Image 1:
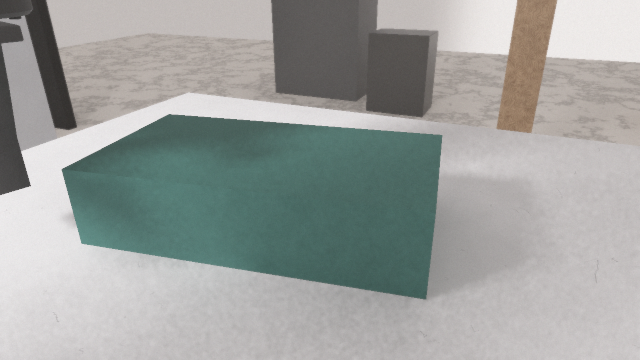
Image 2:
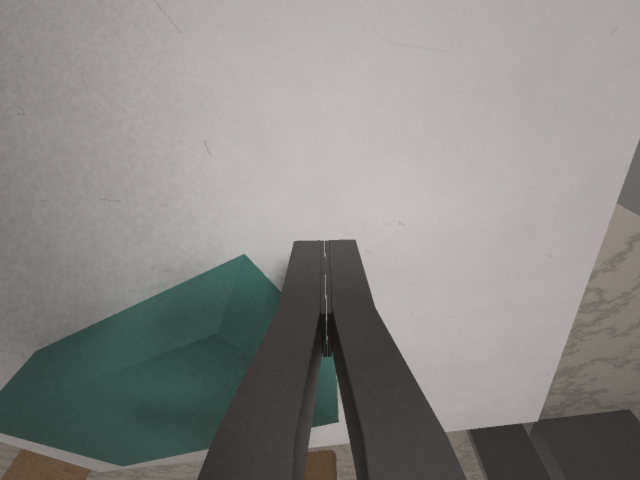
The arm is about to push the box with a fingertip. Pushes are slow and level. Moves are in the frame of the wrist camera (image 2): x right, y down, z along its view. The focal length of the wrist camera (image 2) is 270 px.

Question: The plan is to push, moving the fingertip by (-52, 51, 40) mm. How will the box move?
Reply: It slides along with almost no turn.

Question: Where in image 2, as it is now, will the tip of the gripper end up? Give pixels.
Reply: (218, 359)

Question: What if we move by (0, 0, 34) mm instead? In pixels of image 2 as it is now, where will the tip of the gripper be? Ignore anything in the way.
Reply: (323, 256)

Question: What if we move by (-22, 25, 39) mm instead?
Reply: (278, 306)
